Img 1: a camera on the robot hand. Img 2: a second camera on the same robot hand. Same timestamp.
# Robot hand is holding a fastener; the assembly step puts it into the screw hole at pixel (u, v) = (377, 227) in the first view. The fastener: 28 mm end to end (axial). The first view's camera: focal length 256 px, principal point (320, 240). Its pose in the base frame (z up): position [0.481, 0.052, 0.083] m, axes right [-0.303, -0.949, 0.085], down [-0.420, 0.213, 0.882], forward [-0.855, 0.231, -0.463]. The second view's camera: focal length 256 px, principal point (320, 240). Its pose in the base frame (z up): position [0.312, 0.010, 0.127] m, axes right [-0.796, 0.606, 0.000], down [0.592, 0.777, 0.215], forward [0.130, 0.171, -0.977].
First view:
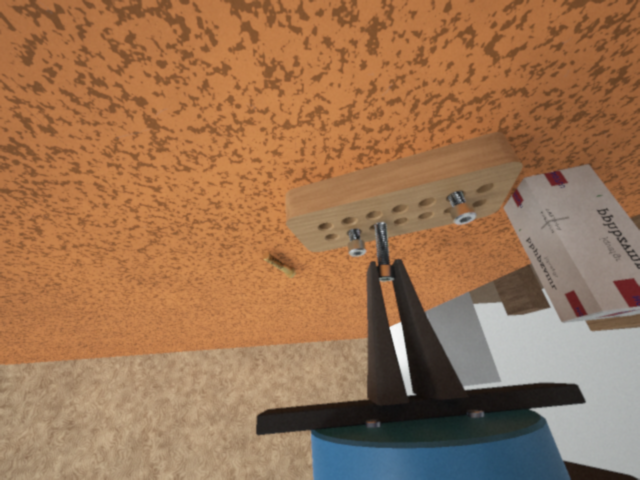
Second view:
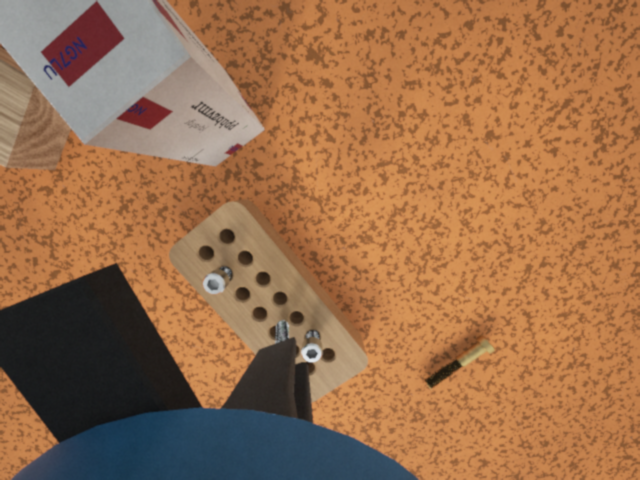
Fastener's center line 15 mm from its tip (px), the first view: (382, 252)
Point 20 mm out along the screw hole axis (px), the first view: (384, 262)
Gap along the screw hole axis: 2.2 mm
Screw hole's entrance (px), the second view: (296, 318)
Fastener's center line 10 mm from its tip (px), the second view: (282, 338)
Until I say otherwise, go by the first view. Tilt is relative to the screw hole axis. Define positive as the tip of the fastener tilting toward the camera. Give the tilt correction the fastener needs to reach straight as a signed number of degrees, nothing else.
-4
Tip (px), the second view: (282, 325)
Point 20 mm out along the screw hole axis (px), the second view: (292, 344)
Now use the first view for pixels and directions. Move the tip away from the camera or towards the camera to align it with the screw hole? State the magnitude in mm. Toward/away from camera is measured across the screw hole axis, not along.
6.5 mm away
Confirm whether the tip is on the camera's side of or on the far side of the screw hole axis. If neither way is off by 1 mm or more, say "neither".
Camera's side
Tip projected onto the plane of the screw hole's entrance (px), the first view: (379, 220)
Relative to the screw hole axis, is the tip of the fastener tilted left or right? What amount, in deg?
7 degrees right
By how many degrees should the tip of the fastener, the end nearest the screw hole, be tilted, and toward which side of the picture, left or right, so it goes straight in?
7° to the left
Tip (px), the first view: (380, 224)
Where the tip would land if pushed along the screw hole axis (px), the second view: (283, 322)
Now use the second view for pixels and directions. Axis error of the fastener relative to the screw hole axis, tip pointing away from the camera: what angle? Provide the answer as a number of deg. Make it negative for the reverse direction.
-1
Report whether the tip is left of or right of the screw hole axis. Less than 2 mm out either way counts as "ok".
Left
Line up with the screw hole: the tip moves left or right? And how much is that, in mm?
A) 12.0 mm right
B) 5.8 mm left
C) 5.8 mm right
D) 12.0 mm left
C
